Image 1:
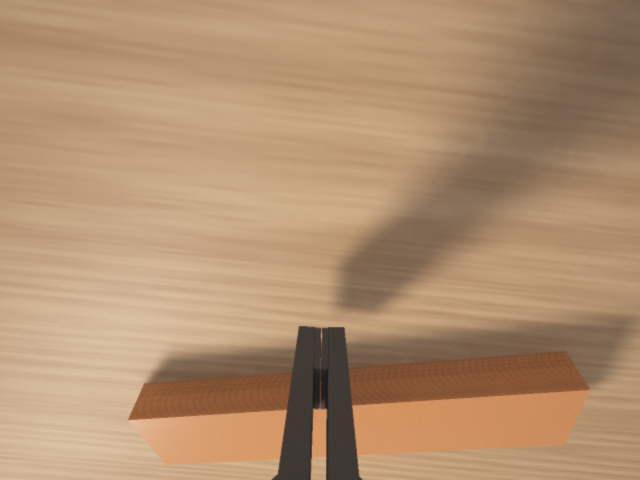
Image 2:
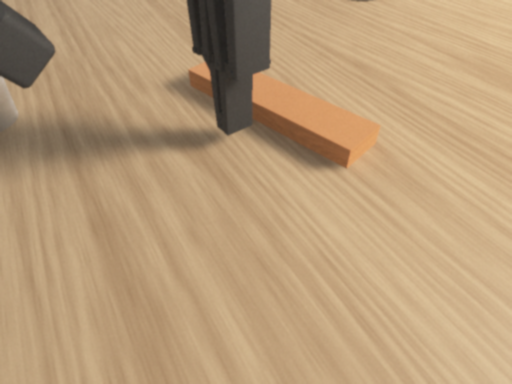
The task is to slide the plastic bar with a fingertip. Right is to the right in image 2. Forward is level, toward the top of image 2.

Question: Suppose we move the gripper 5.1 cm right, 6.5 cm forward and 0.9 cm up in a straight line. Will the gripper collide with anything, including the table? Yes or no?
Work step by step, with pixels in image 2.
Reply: Path of the gripper's tip: (234, 125) to (294, 74)
Height above the table: 1.3 cm to 2.1 cm
After 1.8 cm, a finger hits the plastic bar at (254, 102).
Answer: Yes
